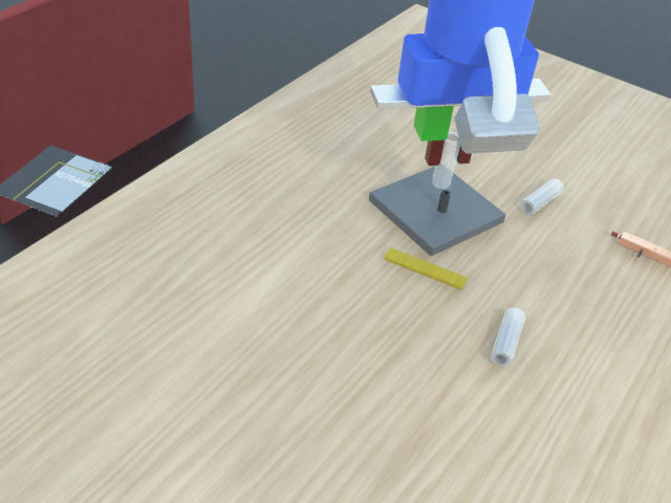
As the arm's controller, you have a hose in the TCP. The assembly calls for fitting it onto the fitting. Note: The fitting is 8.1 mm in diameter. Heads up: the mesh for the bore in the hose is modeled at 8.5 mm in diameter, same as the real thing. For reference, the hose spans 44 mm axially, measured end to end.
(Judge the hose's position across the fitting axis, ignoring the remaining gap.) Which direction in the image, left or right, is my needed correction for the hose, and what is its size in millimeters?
Right, 5.2 mm
